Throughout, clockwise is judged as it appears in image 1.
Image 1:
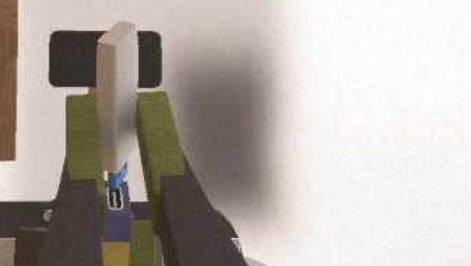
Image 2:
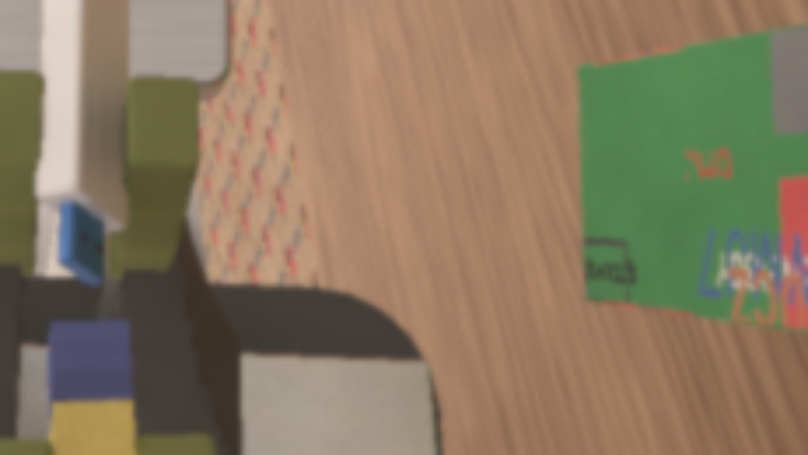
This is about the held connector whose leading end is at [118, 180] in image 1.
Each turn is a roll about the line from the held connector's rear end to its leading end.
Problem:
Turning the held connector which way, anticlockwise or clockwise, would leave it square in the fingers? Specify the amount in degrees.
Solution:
Anticlockwise, 30.5 deg
